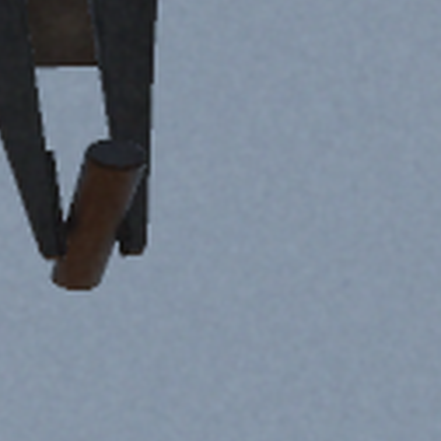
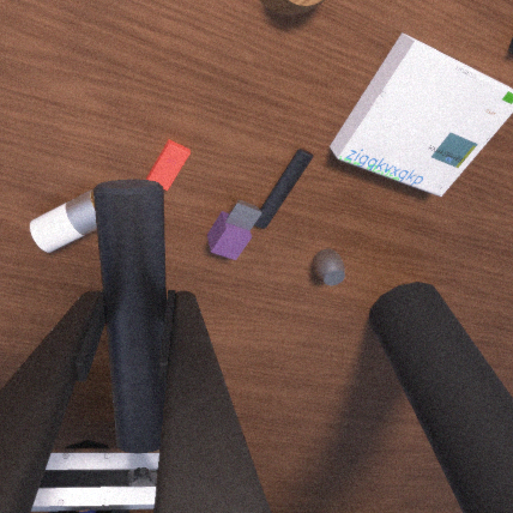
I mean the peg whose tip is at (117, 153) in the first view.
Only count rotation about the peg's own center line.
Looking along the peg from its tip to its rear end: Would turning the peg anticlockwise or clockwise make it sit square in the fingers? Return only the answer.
anticlockwise

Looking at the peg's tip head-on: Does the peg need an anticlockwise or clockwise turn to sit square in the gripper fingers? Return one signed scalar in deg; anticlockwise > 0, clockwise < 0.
7

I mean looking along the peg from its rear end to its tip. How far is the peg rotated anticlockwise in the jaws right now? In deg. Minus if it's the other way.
7

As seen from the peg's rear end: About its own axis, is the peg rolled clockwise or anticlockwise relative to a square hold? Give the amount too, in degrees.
anticlockwise, 7°
